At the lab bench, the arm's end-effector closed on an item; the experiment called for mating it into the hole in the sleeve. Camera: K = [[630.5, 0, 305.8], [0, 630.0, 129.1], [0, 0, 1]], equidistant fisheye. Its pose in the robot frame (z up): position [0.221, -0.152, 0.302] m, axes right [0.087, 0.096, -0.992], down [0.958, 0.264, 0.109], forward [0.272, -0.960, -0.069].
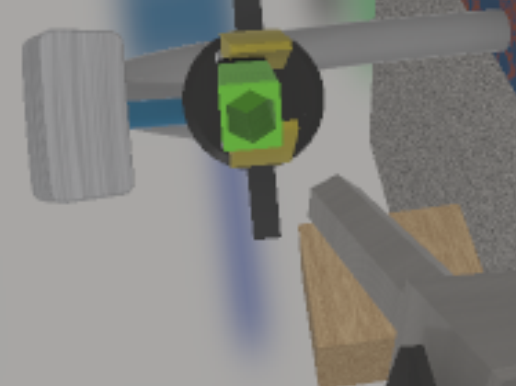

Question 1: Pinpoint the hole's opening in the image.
(251, 116)

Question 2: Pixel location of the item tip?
(332, 201)

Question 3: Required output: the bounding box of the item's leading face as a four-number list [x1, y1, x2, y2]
[310, 178, 354, 223]

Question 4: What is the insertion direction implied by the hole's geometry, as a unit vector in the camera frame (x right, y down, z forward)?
[-0.14, -0.26, 0.96]

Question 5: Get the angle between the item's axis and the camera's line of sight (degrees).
27.9°

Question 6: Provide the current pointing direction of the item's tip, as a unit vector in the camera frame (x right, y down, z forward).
[-0.28, -0.24, 0.93]

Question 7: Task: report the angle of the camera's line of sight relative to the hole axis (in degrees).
14.3°

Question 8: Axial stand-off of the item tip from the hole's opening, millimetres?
Hard to tell when looking along the axis: roughly 19 to 35 mm. A look from the side would help.

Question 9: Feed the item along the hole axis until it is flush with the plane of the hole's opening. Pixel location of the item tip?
(312, 160)

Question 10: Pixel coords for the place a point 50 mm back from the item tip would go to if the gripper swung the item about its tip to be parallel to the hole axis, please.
(398, 333)

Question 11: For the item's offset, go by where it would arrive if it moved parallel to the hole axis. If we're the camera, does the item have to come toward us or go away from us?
toward us

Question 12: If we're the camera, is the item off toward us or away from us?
away from us

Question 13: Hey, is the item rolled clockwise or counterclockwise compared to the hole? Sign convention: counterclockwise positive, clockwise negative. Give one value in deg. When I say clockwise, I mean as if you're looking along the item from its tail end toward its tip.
-8.9

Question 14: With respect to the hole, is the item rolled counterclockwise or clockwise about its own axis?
Clockwise

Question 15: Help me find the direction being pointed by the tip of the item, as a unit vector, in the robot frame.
[0.00, -0.98, 0.19]

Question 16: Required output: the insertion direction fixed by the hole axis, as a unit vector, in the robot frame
[0.00, -1.00, 0.05]

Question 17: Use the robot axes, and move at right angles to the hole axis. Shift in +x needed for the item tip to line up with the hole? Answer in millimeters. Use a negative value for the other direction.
-13

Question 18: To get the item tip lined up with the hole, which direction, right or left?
Left

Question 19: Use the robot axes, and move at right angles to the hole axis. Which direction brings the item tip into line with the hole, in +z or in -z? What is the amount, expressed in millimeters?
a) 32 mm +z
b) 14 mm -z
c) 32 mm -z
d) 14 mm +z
d

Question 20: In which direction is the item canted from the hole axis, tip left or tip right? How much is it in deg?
Left, 7.6°

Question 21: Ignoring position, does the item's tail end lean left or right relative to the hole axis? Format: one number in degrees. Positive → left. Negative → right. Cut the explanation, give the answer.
-7.6

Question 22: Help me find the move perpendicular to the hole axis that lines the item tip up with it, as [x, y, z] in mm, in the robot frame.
[-12.9, 0.7, 13.8]

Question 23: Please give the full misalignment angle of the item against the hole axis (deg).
7.9°
